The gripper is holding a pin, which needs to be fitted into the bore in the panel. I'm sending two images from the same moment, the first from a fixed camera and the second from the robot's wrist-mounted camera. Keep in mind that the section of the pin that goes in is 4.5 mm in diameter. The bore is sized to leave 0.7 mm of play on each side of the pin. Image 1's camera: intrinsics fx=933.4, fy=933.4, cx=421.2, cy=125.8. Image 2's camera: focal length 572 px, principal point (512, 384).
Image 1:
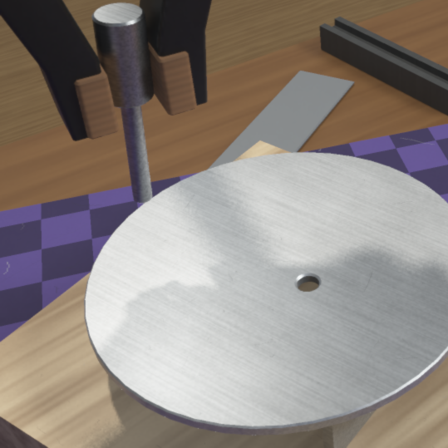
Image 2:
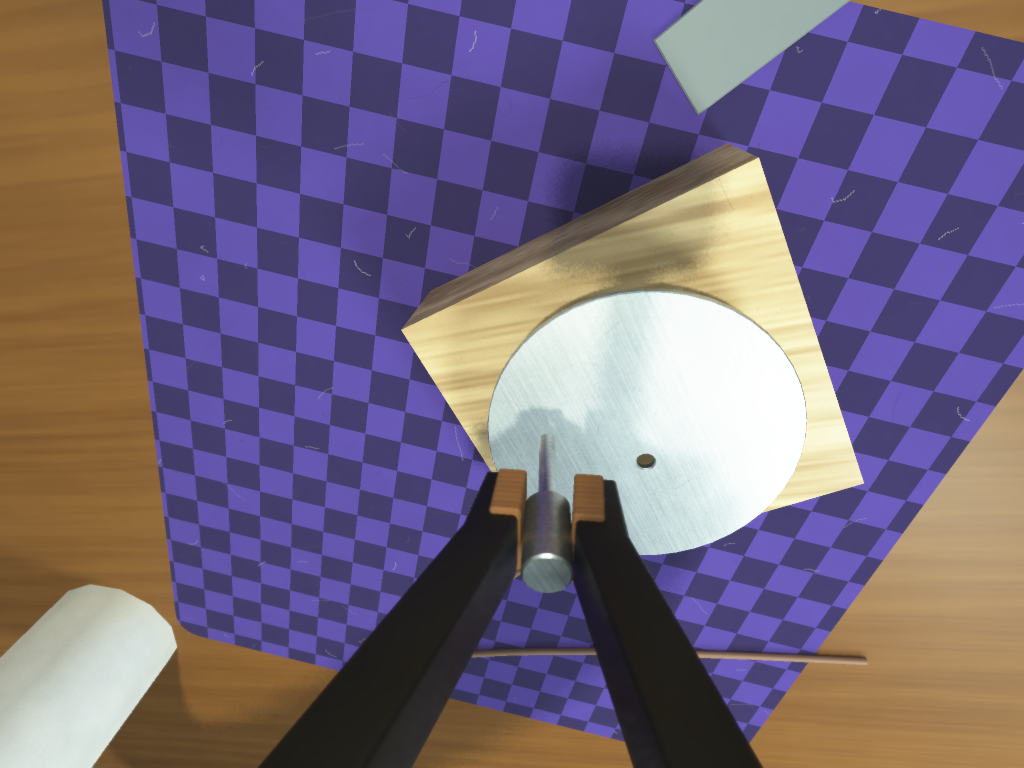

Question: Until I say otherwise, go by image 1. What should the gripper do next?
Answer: Swing the pin's back end 4° left, pivoting on its tip. Shift the pin 3.6 cm right and 1.4 cm toward the camera. Then guide it straight in.
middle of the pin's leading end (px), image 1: (143, 199)
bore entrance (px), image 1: (307, 282)
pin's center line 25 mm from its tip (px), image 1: (131, 111)
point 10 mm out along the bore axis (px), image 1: (305, 253)
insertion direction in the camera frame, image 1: [0.00, 0.82, 0.57]
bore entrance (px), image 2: (645, 461)
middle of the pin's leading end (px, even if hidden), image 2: (547, 439)
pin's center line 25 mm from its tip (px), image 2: (547, 496)
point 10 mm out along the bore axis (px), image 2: (648, 480)
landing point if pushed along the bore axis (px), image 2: (552, 396)
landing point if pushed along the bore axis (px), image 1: (159, 273)
